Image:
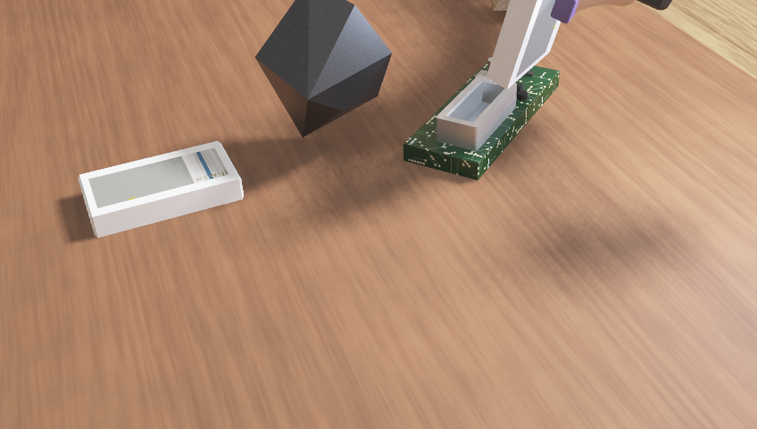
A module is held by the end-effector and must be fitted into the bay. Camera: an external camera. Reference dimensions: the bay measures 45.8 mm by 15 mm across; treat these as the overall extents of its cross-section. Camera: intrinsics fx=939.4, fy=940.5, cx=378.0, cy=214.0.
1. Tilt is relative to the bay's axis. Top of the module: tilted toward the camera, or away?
Toward
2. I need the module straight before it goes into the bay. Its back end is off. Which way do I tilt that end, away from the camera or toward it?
Away from the camera.
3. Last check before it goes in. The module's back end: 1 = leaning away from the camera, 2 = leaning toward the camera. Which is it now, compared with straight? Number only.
2
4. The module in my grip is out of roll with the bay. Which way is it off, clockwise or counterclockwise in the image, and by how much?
Clockwise, by 7°.
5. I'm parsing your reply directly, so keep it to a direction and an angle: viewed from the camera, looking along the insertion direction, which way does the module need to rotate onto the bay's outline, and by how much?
counterclockwise 7°
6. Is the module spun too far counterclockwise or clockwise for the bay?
Clockwise
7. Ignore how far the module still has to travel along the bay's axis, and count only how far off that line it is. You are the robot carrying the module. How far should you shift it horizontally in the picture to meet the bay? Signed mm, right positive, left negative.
-21.5 mm
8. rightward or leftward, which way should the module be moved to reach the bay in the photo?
leftward
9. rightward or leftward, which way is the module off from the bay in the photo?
rightward
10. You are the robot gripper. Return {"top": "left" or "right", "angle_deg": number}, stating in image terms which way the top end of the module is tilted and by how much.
{"top": "right", "angle_deg": 13}
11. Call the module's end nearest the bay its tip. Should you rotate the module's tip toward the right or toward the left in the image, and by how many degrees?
Toward the right, 13°
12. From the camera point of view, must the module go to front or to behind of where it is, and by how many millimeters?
To behind, 10.3 mm
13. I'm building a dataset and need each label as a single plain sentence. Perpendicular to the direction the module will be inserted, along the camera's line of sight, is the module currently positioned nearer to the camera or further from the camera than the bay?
It is positioned nearer to the camera.
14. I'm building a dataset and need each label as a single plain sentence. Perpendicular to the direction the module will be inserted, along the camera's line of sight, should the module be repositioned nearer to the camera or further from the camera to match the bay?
It should be repositioned further from the camera.
